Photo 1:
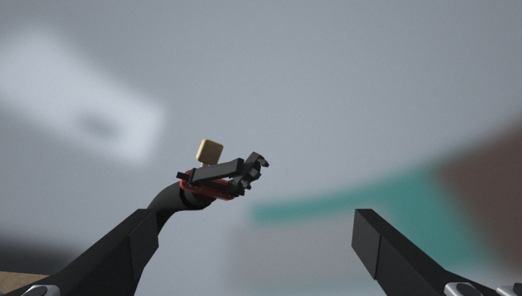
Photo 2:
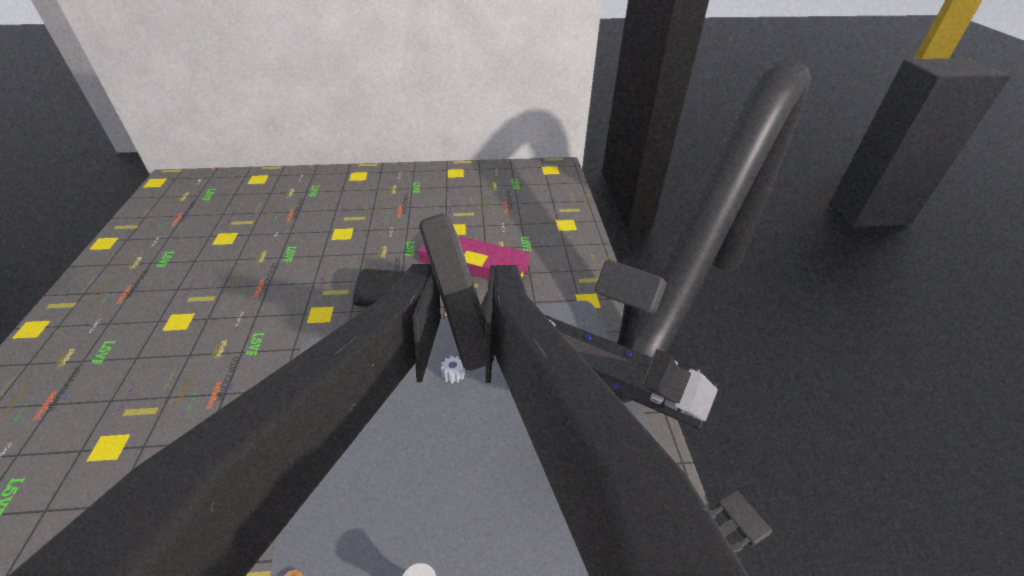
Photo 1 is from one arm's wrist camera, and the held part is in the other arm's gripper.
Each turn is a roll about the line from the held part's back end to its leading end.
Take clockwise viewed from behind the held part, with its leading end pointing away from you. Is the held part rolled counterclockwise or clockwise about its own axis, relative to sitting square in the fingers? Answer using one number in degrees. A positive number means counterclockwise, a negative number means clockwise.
19

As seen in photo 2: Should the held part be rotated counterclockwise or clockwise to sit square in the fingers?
Clockwise

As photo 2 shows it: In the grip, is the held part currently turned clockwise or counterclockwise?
Counterclockwise

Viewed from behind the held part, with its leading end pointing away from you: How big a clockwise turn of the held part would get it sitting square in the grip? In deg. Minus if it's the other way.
19
